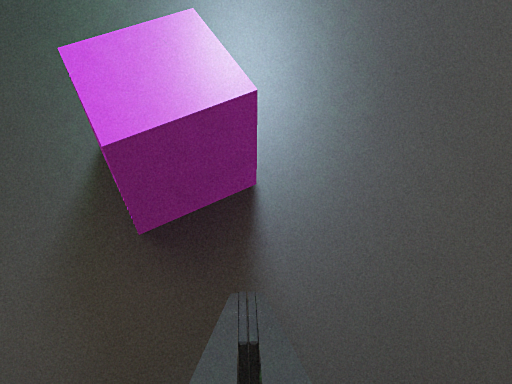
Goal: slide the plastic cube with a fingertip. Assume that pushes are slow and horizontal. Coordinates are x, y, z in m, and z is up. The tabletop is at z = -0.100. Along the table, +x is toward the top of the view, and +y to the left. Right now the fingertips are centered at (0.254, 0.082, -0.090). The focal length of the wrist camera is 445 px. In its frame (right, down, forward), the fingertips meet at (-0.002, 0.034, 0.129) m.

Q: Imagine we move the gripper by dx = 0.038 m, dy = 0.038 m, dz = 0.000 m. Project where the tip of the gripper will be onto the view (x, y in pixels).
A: (137, 200)

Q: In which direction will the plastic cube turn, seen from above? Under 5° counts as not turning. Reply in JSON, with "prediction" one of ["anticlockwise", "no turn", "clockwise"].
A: {"prediction": "clockwise"}
